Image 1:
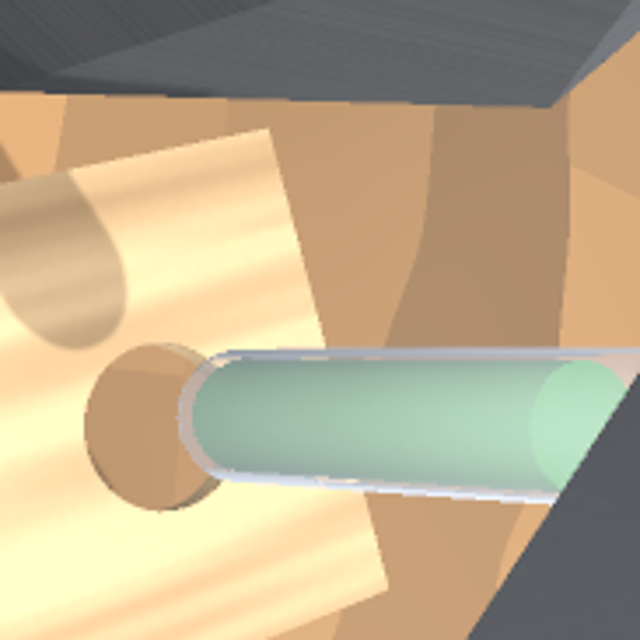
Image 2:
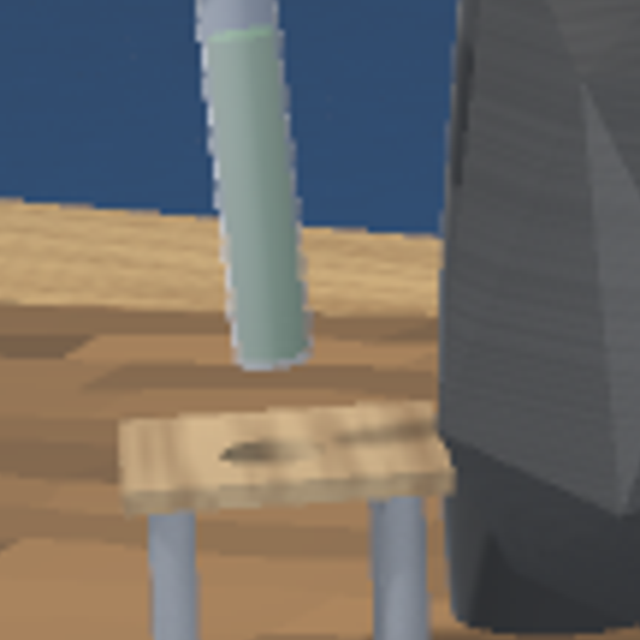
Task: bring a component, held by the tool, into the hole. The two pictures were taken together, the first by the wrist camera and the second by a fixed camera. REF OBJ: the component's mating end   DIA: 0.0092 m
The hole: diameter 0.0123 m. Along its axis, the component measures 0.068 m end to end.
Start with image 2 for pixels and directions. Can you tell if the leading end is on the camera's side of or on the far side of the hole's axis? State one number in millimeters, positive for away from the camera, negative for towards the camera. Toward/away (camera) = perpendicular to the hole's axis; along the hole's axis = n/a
0.5
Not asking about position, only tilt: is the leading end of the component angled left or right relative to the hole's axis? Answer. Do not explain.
Right
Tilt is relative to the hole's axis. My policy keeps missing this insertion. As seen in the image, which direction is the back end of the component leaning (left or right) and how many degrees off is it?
Left, 4 degrees
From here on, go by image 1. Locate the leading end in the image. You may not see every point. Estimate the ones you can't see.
(231, 415)
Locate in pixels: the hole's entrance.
(164, 426)
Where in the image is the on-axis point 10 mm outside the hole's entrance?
(237, 420)
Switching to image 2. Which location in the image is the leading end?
(274, 361)
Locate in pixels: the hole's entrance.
(273, 451)
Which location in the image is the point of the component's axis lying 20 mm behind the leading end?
(256, 187)
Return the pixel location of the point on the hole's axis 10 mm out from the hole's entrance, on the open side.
(270, 364)
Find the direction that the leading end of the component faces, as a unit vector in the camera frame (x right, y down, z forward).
[0.10, 0.99, 0.05]
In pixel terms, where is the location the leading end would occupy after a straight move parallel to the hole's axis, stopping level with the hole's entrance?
(278, 450)
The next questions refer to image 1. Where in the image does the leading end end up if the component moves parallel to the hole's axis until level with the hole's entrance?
(156, 421)
